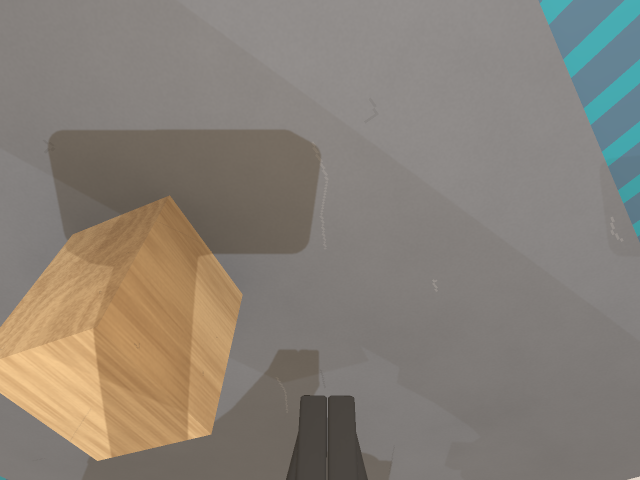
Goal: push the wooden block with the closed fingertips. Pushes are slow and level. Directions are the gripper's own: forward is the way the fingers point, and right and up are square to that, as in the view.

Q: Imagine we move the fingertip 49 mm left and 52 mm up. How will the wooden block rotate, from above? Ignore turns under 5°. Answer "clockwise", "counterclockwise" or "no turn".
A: counterclockwise

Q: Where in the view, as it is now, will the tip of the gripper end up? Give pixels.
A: [69, 259]
